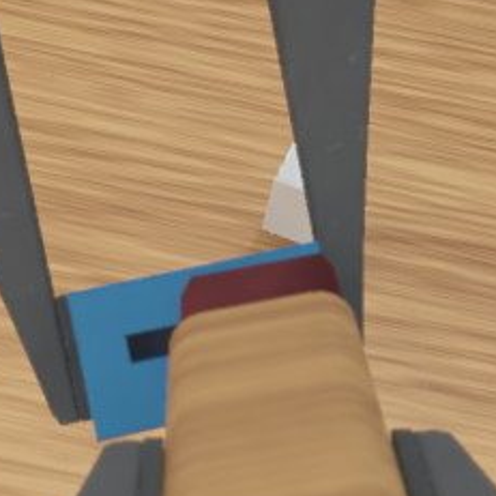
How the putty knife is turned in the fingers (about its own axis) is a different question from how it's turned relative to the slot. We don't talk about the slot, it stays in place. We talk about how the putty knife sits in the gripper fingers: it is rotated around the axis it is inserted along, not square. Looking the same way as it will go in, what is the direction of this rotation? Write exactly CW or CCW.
CCW
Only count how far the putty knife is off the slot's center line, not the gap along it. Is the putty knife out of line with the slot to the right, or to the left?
right
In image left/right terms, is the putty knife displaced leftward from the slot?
No
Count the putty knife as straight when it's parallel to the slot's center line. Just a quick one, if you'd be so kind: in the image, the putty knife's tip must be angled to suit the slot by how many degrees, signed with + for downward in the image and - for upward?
+21°
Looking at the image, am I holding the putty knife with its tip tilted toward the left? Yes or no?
No
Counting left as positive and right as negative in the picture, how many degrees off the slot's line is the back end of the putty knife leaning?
3°
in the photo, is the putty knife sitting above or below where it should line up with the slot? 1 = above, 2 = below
1
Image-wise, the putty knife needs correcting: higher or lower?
Lower
